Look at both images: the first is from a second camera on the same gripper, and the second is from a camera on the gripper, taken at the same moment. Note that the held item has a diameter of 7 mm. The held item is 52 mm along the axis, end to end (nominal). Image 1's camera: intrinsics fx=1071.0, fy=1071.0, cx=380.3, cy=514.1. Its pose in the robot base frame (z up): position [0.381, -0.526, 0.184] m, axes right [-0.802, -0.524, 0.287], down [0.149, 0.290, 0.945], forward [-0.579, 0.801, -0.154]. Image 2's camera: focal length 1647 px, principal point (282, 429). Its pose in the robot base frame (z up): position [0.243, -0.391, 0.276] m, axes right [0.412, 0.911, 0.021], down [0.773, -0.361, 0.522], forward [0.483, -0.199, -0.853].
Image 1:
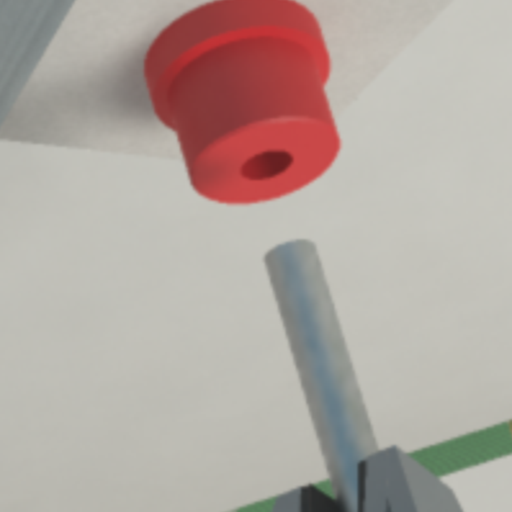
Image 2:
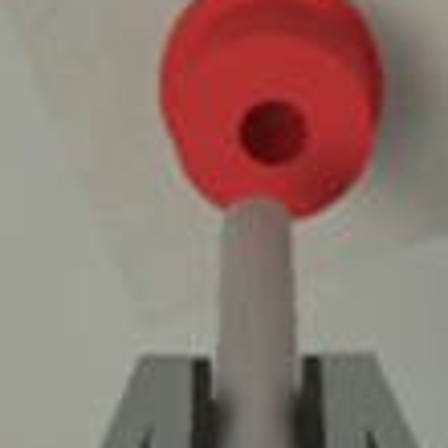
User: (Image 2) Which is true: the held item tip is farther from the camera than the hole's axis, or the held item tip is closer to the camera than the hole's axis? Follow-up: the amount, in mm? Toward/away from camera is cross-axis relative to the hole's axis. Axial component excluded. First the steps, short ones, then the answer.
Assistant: Image 2: tip at (256, 229), hole at (273, 133)
Image 1: tip at (289, 252), hole at (266, 165)
Let g be the gap along the axis, d the offset away from image 2's camera, and s the offset to the right in image 2
s ≈ -2.0 mm
In image 2 it looks 9.2 mm out along the axis: 0.36 g + 0.93 d + 0.01 s = 9.2
In image 1 it looks 11.1 mm out along the axis: 0.88 g - 0.4 d + 0.24 s = 11.1
Solving: g = 15.0 mm, d = 4.1 mm
Answer: 4.1 mm farther
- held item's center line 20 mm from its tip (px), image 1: (333, 396)
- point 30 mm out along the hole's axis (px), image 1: (328, 369)
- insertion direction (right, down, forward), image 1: [-0.29, -0.95, 0.15]
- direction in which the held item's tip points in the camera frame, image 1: [-0.29, -0.94, 0.16]
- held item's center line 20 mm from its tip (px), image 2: (257, 324)
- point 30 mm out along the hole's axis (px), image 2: (278, 257)
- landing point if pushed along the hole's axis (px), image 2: (255, 170)
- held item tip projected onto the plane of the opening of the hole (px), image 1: (258, 150)
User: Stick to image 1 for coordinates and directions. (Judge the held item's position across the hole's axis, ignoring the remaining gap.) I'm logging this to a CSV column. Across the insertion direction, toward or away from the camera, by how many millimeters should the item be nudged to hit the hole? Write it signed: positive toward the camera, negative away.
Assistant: -4.6
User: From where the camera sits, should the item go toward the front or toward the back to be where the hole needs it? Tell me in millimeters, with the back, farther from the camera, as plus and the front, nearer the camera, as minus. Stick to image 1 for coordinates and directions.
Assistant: +4.6 mm
